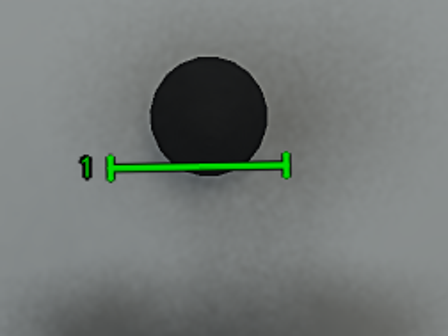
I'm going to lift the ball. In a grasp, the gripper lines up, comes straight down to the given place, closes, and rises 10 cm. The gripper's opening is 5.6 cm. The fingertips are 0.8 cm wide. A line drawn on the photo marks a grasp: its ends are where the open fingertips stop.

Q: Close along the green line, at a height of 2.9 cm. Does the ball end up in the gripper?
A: No.
